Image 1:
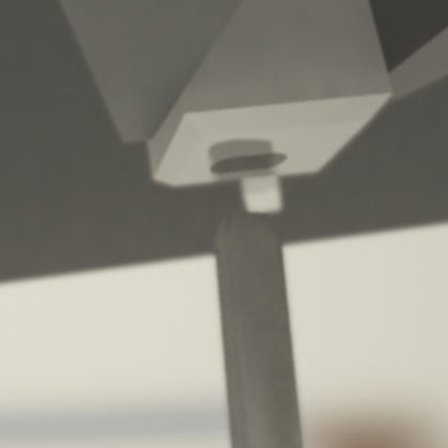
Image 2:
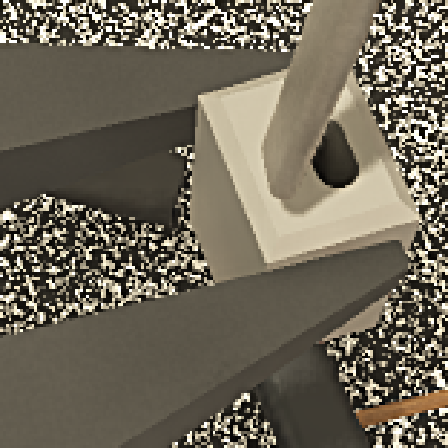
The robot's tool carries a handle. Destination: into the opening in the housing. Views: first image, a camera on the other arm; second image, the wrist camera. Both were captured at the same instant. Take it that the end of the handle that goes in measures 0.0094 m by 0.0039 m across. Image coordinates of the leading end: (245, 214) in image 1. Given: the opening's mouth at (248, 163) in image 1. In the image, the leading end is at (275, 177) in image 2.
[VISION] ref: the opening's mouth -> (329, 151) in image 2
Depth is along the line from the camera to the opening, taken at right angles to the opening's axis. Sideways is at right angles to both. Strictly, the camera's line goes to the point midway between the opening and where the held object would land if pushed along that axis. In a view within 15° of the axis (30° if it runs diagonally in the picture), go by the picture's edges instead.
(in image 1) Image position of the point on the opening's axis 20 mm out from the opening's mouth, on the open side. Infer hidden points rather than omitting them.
(272, 287)
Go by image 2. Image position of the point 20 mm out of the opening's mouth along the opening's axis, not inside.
(346, 88)
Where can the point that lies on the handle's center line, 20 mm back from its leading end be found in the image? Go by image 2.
(297, 122)
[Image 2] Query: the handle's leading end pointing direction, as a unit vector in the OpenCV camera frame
[0.11, 0.39, 0.91]
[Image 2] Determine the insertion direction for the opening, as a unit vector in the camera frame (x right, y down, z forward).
[0.16, 0.45, 0.88]
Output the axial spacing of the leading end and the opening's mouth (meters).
0.0120 m
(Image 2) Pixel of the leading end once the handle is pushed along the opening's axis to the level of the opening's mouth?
(268, 212)
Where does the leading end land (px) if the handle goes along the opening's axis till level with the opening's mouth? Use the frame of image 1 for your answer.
(229, 133)
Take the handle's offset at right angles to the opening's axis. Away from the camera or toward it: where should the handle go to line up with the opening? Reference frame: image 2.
Away from it
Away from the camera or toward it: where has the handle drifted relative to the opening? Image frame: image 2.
Toward it
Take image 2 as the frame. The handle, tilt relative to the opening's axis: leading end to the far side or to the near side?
far side
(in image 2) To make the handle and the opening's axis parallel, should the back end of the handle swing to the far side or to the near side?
far side
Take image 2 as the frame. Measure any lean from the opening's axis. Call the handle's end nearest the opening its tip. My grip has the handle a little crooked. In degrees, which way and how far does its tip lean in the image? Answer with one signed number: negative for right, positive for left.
4°
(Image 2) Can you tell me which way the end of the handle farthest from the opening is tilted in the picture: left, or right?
Right
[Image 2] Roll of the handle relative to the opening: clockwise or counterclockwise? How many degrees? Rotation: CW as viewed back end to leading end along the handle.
clockwise, 10°
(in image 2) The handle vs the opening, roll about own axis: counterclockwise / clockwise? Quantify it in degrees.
clockwise, 10°
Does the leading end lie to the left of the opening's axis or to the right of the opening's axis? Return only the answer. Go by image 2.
left
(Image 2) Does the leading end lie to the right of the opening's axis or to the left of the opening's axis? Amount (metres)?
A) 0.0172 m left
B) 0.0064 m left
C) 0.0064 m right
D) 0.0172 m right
B
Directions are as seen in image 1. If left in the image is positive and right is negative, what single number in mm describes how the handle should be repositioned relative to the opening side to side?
-1.7 mm
